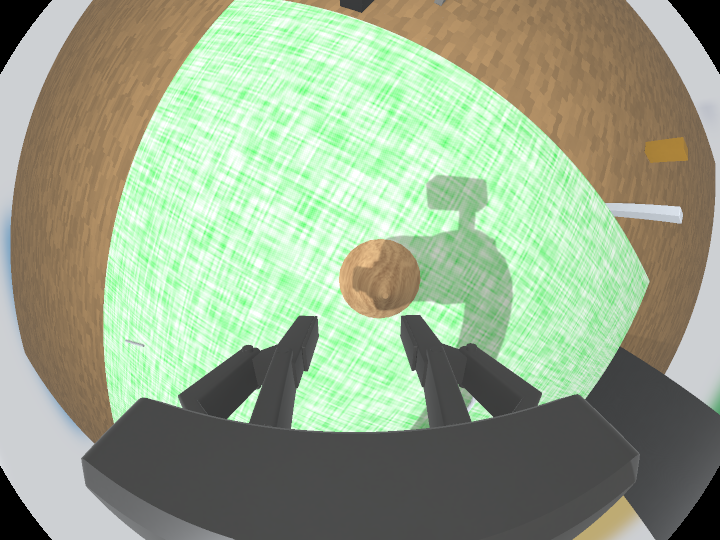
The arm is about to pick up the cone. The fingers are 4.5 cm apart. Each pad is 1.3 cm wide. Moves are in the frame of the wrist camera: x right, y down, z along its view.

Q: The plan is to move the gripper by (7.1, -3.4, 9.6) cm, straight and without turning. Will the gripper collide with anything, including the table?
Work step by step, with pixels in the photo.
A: Path of the gripper's tip: (359, 326) to (435, 267)
Height above the table: 10.8 cm to 0.8 cm
After 7.5 cm, a finger hits the cone at (384, 291).
Answer: Yes.

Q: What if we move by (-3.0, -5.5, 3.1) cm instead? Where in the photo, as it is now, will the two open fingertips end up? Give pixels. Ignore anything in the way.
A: (281, 234) and (347, 232)
